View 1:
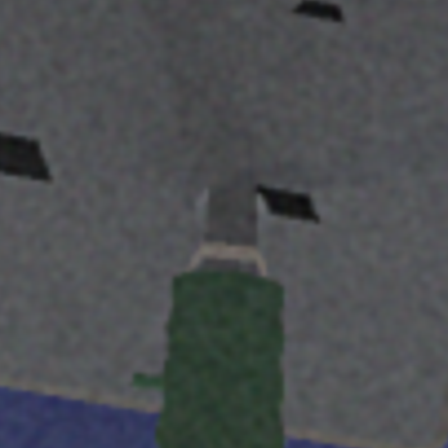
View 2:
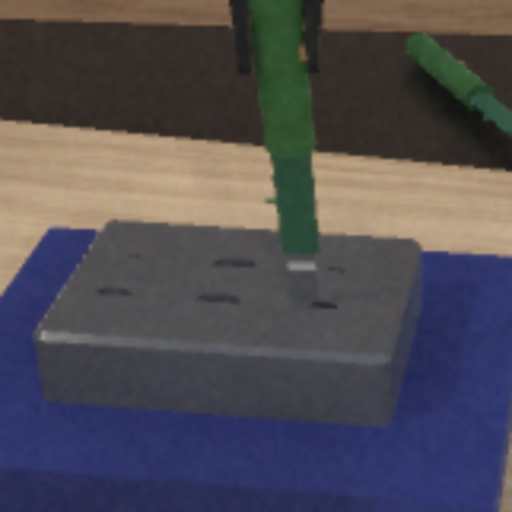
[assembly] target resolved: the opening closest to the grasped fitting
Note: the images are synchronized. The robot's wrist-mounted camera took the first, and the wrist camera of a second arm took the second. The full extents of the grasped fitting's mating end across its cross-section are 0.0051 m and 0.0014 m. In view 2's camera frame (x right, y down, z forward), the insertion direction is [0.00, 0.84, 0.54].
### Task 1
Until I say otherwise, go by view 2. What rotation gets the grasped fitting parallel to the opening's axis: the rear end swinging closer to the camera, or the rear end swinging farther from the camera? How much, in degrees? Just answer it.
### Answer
Farther, 13°
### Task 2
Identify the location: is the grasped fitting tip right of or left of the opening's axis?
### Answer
Left
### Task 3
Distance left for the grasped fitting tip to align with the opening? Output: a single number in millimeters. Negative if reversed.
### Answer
-3.4
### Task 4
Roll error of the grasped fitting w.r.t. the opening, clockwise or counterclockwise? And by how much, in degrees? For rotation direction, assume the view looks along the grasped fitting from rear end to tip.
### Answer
Counterclockwise, 5°
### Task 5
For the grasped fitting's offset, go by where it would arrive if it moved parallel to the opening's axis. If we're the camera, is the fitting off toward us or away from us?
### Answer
away from us
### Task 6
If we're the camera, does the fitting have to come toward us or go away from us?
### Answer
toward us
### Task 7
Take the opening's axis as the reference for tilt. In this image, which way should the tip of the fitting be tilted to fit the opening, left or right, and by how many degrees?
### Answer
Left, 2 degrees
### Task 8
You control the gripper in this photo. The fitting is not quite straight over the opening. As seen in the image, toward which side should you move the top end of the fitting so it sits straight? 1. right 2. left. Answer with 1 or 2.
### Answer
1
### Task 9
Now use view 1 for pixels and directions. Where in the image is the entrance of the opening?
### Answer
[281, 203]
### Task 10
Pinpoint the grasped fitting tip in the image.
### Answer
[232, 197]
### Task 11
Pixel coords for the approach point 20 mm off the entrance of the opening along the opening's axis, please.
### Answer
[291, 290]
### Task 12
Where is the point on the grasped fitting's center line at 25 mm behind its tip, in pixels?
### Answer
[222, 398]
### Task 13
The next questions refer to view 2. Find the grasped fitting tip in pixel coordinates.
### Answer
[305, 298]
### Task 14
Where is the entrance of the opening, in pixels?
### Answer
[323, 305]
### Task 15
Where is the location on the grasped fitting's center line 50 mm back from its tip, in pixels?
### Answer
[283, 81]
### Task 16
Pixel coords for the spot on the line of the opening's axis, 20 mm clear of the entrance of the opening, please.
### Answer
[320, 211]
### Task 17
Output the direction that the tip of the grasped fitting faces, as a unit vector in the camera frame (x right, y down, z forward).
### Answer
[0.02, 0.70, 0.71]
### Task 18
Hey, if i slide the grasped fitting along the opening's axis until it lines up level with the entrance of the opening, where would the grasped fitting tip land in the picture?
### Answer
[306, 303]
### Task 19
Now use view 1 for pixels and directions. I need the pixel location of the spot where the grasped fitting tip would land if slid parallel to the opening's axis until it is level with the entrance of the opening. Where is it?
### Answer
[232, 192]
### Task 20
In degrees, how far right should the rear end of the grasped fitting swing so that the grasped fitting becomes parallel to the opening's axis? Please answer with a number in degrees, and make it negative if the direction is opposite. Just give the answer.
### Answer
3
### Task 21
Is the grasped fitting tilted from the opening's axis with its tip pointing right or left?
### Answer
Right
